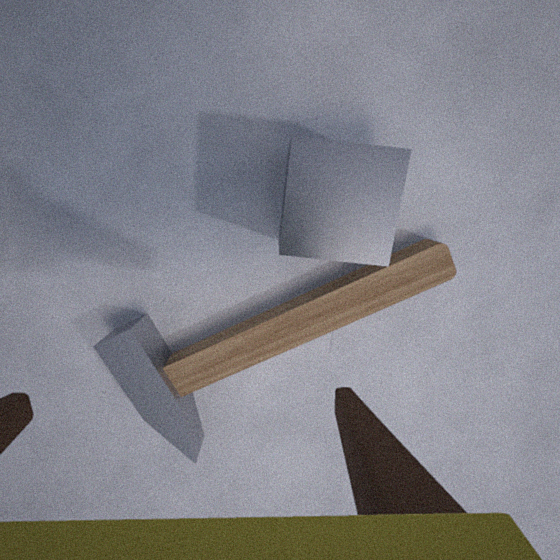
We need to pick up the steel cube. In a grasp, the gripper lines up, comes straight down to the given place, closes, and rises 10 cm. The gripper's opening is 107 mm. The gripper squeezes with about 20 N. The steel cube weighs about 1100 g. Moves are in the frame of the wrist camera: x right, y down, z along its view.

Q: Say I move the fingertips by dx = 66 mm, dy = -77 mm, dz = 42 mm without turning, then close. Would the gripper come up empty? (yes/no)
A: no
